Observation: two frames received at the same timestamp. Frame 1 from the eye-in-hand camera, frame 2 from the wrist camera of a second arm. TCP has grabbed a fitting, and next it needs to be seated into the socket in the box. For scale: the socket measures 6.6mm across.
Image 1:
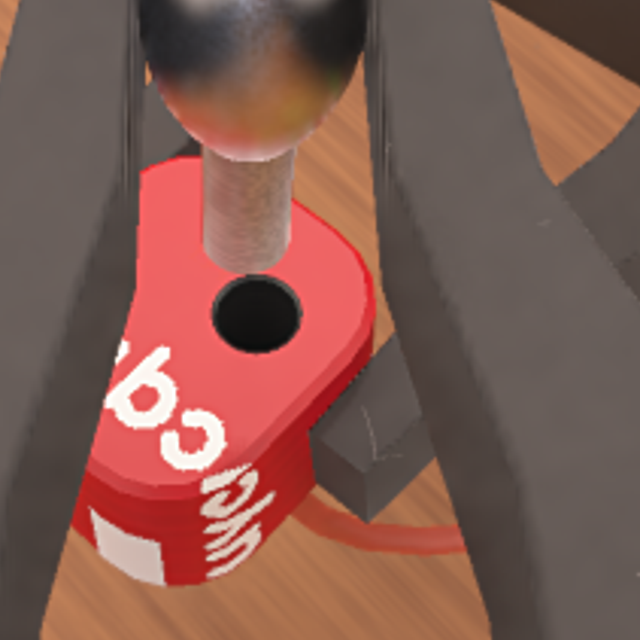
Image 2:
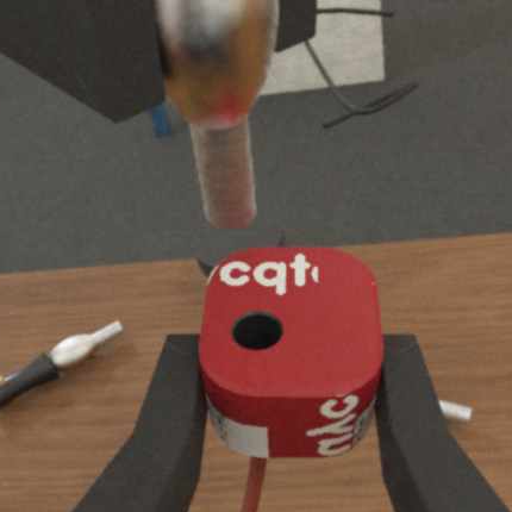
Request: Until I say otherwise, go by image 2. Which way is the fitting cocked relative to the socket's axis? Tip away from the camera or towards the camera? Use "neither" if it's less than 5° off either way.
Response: neither

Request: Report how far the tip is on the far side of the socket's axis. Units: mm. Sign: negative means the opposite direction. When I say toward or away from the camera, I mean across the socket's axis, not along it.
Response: 3.9

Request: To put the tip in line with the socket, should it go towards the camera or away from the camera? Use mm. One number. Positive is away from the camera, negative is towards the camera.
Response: -3.9

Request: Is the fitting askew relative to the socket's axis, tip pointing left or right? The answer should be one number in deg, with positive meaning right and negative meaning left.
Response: 2

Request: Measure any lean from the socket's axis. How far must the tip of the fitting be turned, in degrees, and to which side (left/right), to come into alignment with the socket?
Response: 2 degrees, left
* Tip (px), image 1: (245, 239)
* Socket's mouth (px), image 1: (256, 313)
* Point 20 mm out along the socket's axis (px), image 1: (252, 162)
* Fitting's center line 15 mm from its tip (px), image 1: (249, 104)
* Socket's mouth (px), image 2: (257, 330)
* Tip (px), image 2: (231, 213)
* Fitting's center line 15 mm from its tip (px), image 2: (215, 97)
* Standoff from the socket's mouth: 17.1 mm
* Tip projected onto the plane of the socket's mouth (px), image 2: (240, 310)
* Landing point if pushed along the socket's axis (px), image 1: (249, 363)
